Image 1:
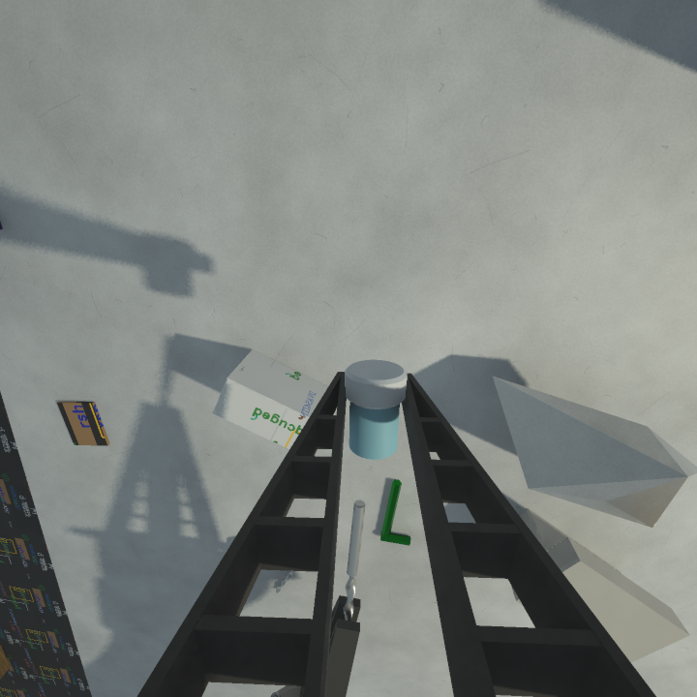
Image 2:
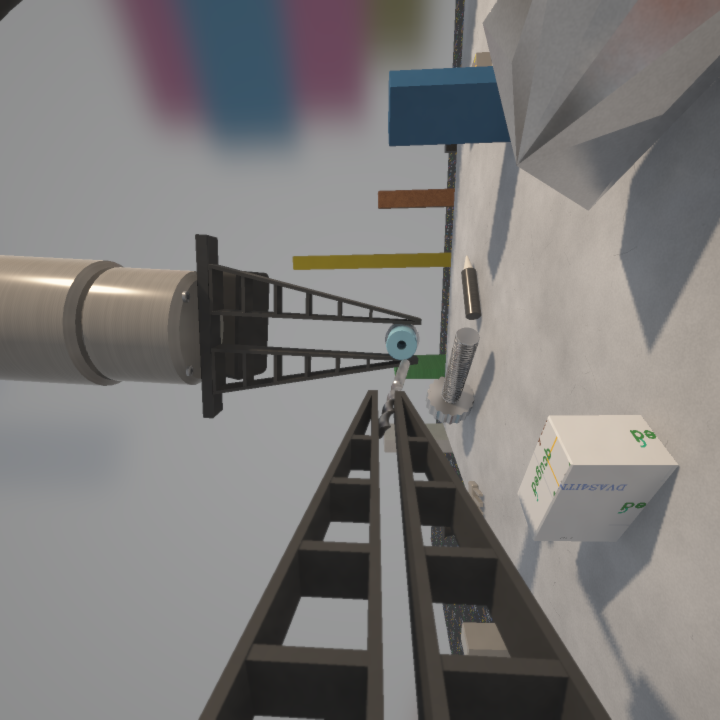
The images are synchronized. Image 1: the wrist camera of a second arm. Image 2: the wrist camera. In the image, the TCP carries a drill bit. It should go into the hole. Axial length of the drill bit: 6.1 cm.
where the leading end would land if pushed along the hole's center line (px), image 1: (361, 441)

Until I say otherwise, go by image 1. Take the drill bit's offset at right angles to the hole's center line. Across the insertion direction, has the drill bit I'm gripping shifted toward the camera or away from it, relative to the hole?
It has shifted away from the camera.

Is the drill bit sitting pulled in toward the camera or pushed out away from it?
Pushed out away from the camera, 2.0 mm.

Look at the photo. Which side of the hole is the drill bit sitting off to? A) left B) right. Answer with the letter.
A

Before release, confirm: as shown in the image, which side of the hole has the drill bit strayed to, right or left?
Left
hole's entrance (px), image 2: (401, 345)

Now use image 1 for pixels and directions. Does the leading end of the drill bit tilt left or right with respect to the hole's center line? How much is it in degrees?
4° right

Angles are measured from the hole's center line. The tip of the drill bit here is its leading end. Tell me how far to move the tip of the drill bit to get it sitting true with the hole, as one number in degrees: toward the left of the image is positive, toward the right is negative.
4°
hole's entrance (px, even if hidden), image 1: (373, 446)
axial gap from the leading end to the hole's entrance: 0.0226 m
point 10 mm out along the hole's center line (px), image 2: (401, 349)
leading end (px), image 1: (359, 503)

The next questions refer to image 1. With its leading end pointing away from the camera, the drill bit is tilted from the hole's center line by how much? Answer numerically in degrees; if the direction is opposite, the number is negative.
5

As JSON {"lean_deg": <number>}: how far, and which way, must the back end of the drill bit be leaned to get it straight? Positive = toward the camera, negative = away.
{"lean_deg": -5}
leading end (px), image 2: (405, 363)
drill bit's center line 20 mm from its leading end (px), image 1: (354, 555)
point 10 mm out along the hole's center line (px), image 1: (371, 474)
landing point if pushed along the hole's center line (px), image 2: (405, 352)
